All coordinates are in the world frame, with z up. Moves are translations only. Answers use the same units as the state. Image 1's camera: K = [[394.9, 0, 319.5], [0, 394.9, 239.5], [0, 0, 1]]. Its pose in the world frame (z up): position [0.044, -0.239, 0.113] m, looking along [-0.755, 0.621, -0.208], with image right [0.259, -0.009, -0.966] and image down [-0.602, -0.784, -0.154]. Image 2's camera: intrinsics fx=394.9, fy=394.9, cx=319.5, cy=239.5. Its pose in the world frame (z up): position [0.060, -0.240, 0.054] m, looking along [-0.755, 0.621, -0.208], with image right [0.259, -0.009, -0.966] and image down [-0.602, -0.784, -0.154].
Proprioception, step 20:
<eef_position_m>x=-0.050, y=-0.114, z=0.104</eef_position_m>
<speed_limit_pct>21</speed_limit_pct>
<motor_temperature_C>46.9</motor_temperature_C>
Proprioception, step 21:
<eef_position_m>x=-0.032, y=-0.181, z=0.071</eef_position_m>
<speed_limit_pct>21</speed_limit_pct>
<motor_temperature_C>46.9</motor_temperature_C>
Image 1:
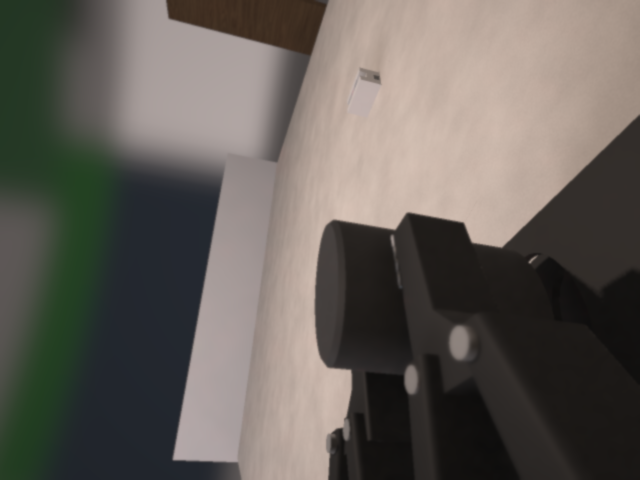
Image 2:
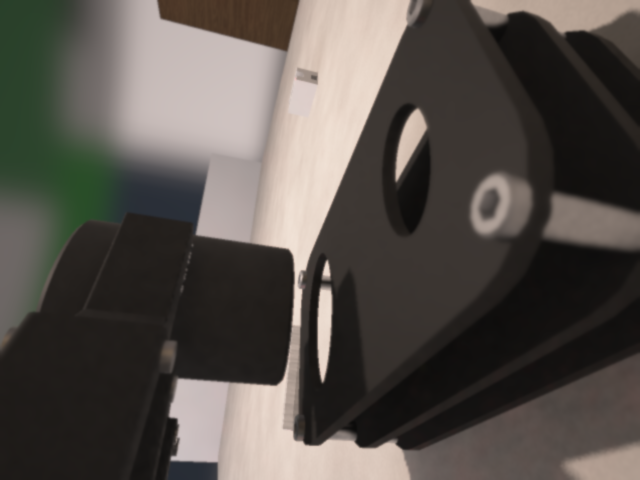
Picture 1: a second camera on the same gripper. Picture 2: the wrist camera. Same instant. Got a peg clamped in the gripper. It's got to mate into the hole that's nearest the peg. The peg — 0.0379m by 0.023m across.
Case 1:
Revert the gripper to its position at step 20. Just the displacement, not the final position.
x=-0.018, y=0.067, z=0.033
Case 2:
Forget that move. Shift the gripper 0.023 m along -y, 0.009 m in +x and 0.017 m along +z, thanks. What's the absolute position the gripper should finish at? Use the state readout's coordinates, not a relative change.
x=-0.023, y=-0.204, z=0.088
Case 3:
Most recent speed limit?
21%
